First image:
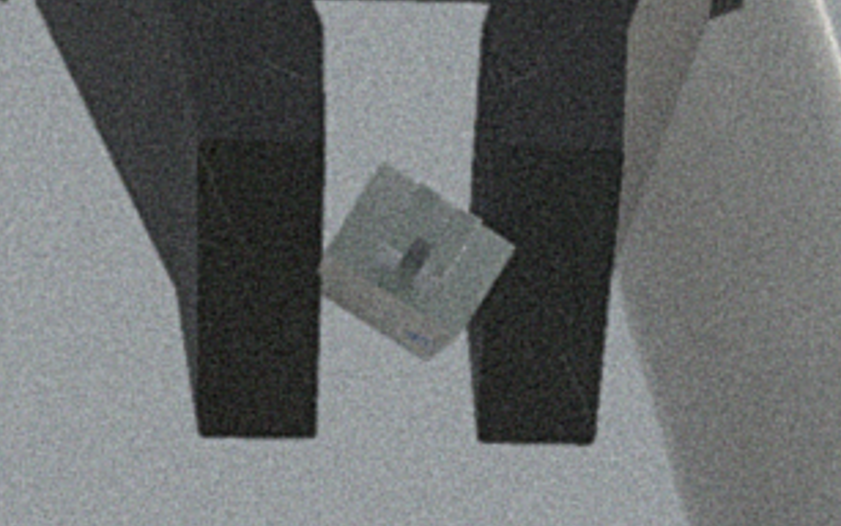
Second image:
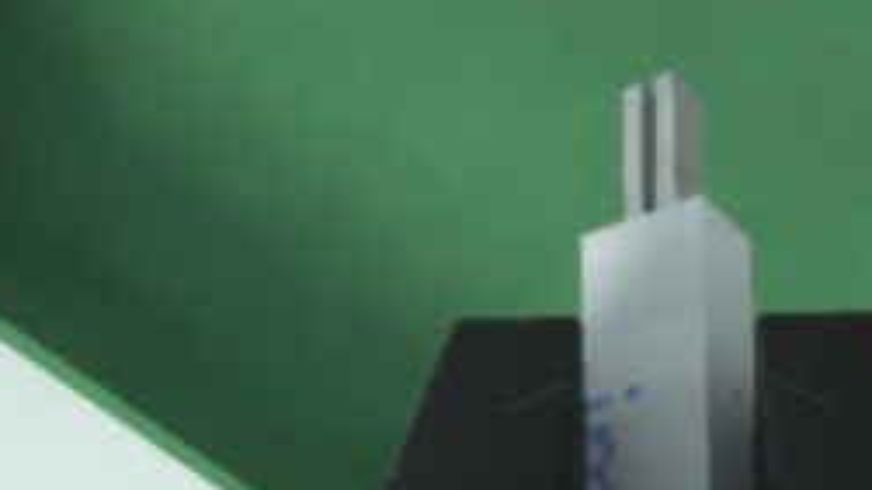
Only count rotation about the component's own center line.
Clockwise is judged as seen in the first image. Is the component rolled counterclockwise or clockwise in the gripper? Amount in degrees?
clockwise, 31 deg

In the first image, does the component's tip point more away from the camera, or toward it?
toward

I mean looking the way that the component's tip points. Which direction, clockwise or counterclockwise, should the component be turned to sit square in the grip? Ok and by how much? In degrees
clockwise, 31 deg

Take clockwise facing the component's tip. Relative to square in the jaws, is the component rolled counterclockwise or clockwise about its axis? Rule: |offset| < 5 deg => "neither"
clockwise

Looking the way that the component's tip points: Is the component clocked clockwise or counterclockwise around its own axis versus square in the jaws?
counterclockwise
